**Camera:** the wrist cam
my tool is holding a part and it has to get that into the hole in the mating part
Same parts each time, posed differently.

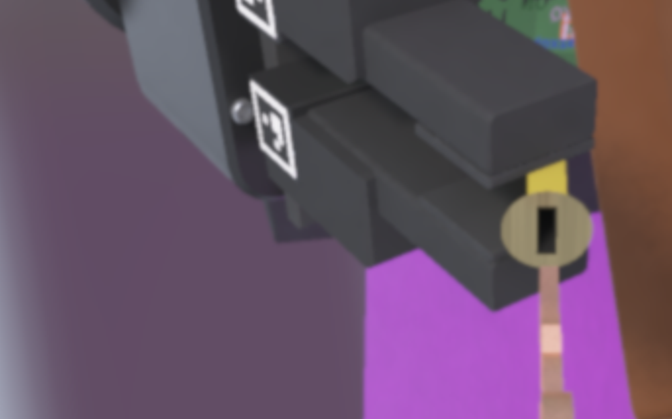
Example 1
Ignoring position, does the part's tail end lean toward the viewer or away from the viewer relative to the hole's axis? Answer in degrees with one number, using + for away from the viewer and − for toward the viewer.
0
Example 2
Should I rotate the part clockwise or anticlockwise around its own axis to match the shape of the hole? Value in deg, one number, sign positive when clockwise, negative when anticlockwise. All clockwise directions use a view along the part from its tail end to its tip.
0
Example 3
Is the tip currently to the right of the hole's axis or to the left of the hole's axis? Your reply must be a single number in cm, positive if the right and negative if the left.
0.00

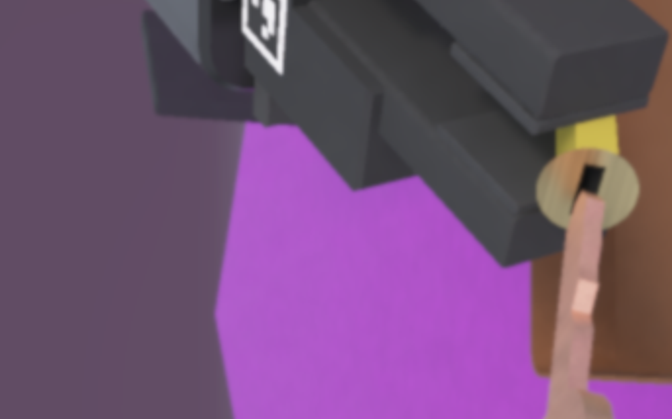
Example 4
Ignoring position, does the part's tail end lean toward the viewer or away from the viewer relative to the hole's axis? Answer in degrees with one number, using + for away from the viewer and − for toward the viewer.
13
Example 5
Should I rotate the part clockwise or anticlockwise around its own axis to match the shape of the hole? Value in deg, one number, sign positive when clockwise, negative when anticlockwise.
-8
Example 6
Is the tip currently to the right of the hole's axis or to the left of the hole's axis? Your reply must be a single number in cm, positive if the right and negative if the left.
0.00

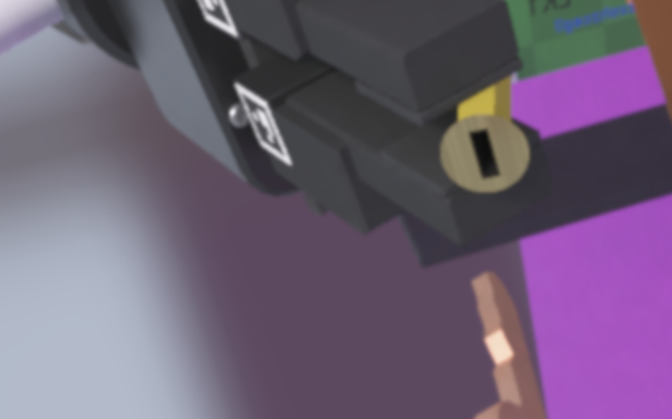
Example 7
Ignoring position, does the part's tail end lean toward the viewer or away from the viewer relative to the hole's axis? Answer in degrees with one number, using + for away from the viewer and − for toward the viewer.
-1
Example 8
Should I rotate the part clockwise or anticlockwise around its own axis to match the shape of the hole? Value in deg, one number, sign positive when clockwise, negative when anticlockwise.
18
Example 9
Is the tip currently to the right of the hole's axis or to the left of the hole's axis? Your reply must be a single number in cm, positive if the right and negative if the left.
0.15

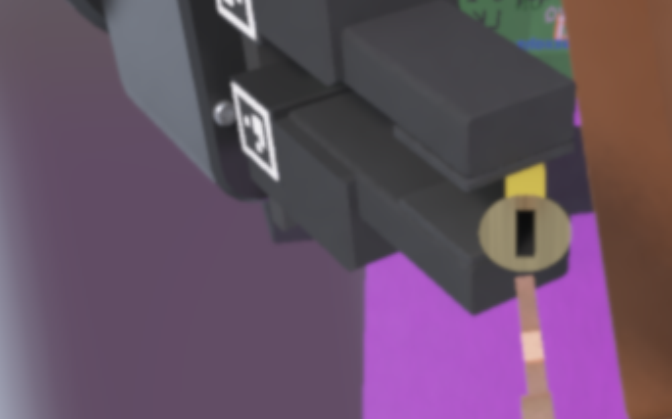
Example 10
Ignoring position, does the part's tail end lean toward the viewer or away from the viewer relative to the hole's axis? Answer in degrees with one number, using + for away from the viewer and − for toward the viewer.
-2
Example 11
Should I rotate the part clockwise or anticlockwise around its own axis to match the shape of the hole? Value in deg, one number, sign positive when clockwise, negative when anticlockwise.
8
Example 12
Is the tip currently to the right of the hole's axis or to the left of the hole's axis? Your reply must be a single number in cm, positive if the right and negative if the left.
0.00

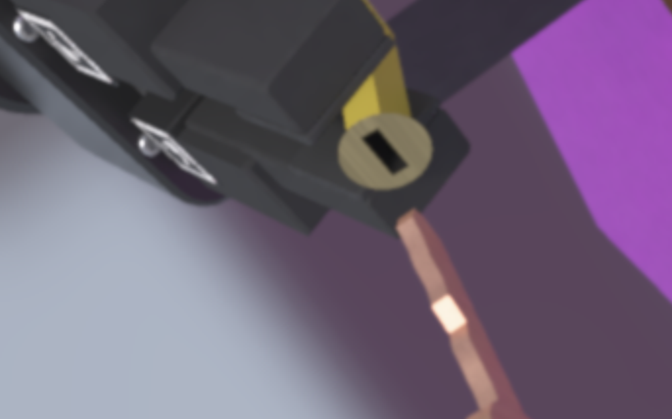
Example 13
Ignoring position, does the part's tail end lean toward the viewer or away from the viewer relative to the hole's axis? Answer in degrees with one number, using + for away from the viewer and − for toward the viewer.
10
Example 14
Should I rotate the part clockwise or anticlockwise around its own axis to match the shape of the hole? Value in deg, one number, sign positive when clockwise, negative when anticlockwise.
2
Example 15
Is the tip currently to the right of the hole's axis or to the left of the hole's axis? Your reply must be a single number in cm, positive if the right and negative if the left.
0.19

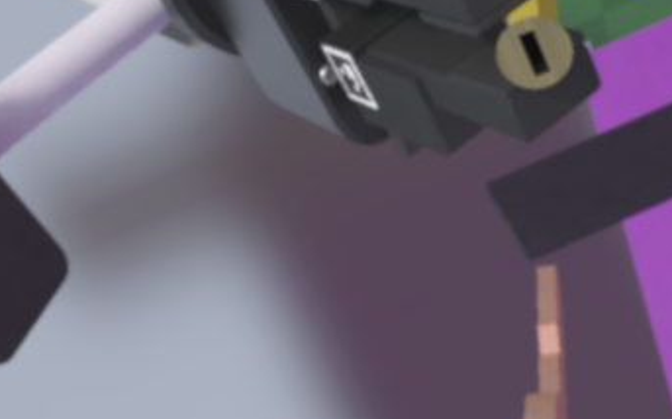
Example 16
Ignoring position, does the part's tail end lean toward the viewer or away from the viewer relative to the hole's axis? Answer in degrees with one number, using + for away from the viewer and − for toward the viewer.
0
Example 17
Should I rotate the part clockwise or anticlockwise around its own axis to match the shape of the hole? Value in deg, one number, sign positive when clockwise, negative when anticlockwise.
-13
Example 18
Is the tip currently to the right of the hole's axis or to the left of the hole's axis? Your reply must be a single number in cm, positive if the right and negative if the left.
0.15

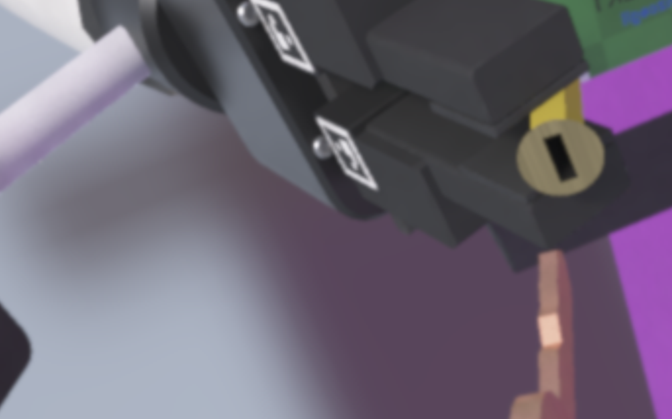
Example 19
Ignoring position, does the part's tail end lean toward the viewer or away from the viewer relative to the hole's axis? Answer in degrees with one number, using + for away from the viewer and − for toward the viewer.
3
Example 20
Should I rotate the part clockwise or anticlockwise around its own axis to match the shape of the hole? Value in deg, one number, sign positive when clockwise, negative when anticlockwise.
-3
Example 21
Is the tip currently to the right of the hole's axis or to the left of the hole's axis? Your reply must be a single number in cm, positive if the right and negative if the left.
-0.16

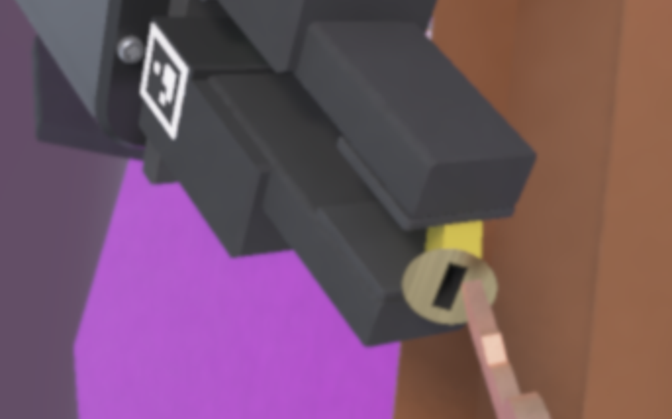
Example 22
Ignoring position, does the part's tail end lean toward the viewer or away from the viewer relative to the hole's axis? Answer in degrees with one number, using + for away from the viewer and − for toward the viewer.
-3
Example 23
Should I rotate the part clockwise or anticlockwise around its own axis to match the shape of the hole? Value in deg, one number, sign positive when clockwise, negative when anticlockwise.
24
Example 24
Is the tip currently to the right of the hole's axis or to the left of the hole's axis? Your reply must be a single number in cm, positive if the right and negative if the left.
0.33
